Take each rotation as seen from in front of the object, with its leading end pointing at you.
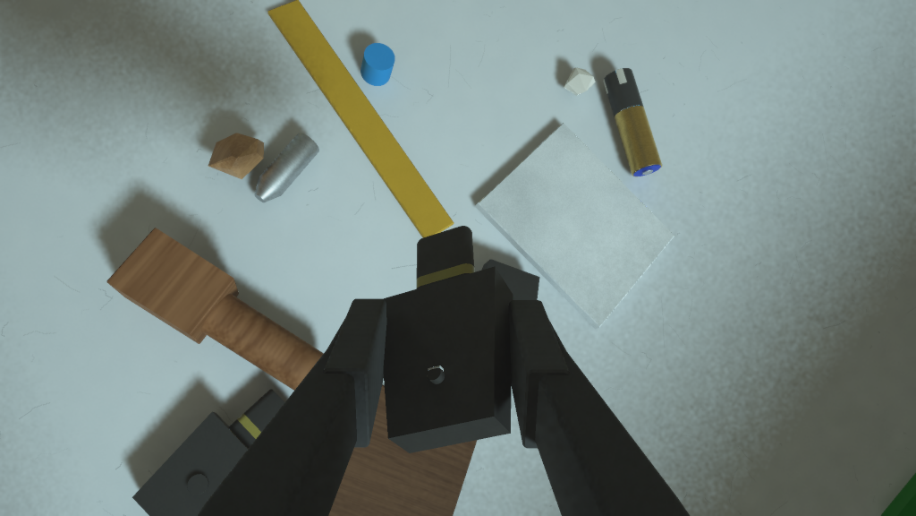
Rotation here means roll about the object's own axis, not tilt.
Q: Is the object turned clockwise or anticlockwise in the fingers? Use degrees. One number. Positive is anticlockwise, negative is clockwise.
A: -25
